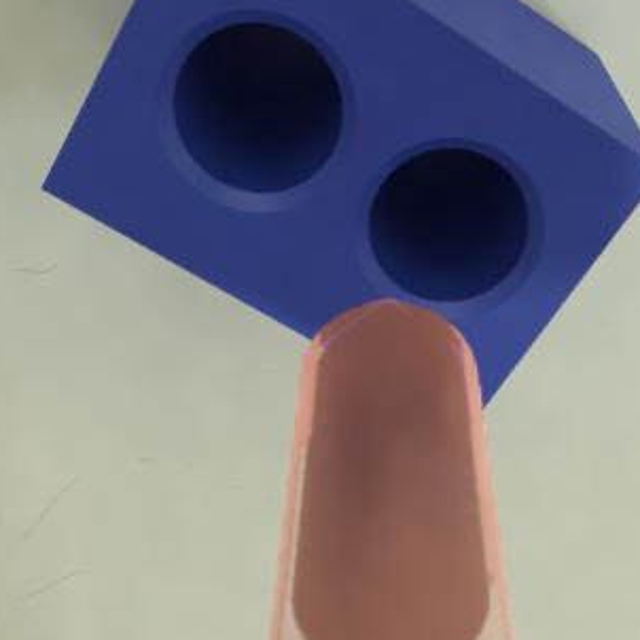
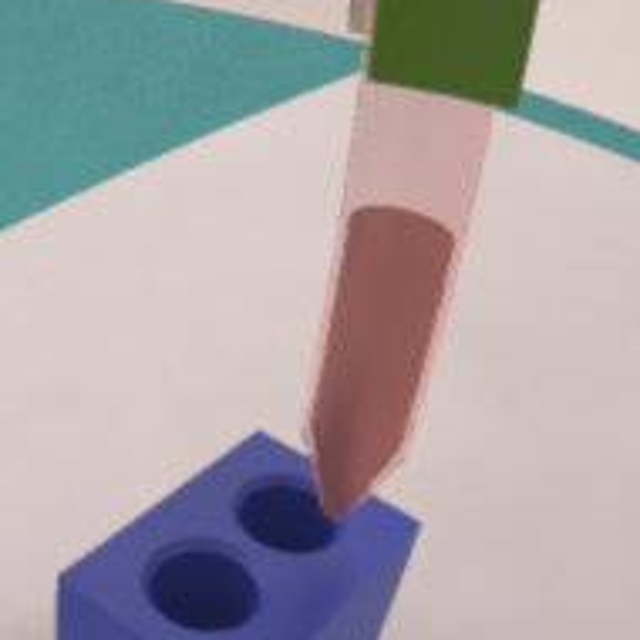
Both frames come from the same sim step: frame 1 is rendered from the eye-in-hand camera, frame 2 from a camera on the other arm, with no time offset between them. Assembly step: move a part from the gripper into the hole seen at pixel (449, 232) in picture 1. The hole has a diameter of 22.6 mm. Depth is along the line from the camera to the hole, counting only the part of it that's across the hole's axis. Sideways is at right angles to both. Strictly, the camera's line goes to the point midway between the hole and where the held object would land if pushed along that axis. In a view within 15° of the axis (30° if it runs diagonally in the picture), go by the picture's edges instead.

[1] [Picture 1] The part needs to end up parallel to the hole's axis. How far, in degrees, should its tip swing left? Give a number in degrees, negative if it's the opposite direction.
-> 0
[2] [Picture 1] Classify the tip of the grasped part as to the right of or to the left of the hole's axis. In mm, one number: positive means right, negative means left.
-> -9.1
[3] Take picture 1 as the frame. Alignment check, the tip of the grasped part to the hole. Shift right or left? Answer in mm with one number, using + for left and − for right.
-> -9.1
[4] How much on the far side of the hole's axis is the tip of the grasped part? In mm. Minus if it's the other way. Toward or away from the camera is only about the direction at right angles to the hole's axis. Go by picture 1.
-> 7.8
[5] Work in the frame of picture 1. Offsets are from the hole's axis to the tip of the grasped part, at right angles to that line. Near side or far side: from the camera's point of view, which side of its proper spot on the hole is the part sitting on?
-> Far side
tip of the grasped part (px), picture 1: (388, 317)
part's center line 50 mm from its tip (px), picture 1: (390, 518)
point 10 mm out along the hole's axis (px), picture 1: (452, 260)
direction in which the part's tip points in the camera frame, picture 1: [-0.01, -0.55, 0.84]
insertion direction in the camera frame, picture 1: [-0.01, -0.55, 0.84]
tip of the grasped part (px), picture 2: (335, 511)
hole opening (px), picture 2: (289, 511)
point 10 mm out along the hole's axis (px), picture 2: (297, 477)
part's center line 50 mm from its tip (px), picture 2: (387, 301)
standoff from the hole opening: 9.5 mm
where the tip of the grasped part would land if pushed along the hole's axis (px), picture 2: (326, 543)
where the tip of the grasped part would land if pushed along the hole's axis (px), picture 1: (388, 289)
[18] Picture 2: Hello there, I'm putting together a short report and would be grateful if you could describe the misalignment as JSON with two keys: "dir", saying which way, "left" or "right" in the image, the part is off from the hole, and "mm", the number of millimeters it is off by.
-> {"dir": "right", "mm": 9.6}
